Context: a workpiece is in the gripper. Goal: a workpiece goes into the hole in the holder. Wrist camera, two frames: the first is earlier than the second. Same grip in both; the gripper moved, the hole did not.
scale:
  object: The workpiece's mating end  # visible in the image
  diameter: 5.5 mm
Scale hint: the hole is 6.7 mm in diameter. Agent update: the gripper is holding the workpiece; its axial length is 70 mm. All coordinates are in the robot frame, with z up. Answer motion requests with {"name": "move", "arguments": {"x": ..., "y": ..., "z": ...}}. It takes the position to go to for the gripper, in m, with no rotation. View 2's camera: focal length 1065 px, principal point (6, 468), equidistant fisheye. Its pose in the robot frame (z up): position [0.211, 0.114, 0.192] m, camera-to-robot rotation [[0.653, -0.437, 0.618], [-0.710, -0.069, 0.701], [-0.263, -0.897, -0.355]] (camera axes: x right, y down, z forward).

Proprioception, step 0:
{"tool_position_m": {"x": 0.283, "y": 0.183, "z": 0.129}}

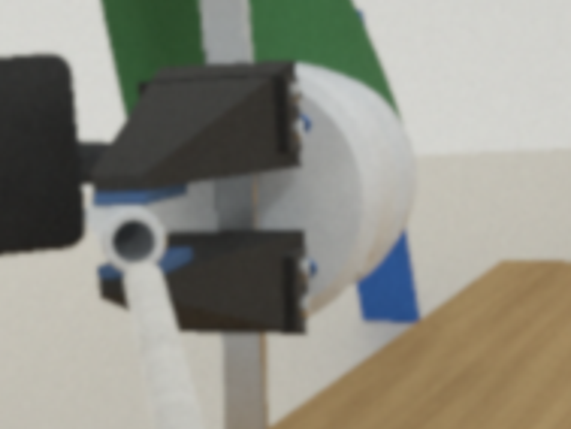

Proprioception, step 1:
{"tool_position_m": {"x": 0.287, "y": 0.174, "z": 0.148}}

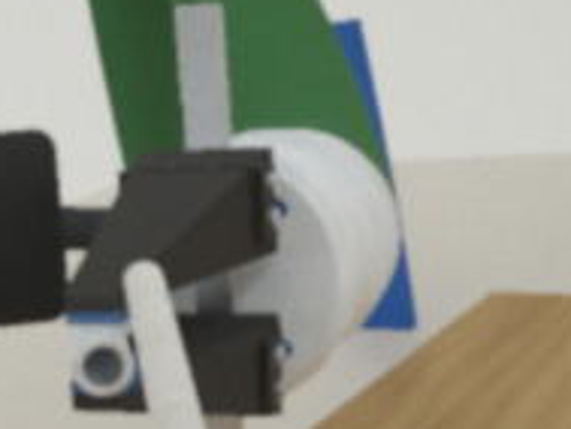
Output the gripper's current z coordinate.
0.148 m
